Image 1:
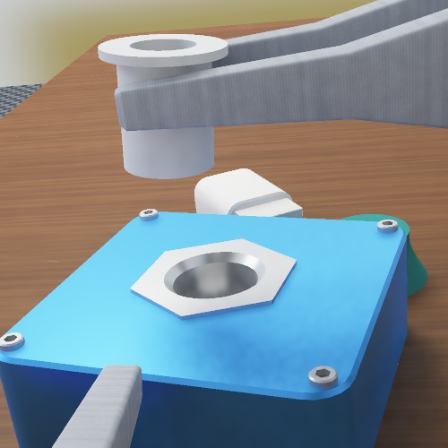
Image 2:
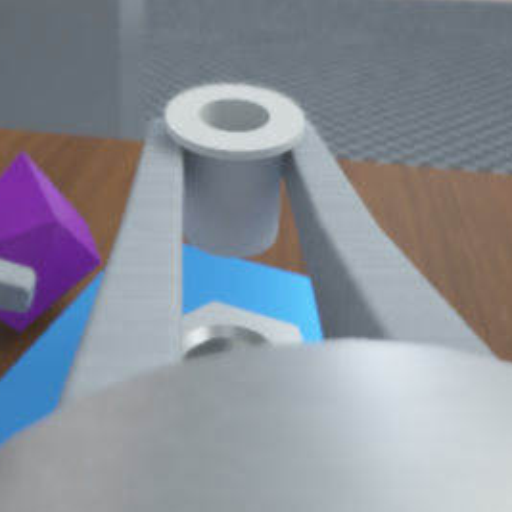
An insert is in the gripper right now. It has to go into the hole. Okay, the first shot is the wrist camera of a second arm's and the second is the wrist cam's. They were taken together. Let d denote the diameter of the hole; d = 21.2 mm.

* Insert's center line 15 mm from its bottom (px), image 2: [232, 165]
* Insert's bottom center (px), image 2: [229, 226]
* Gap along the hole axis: 29 mm
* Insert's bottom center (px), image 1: [169, 164]
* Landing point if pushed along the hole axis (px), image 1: [185, 277]
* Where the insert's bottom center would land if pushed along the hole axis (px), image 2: [225, 340]
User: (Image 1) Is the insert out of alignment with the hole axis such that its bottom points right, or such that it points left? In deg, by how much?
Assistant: 5° left
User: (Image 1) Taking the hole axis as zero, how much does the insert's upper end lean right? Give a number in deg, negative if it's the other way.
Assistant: 5
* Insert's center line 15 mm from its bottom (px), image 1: [166, 99]
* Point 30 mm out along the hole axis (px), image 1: [200, 157]
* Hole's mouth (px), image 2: [227, 364]
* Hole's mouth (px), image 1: [214, 273]
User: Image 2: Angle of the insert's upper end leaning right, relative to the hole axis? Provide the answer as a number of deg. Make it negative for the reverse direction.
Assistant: 1
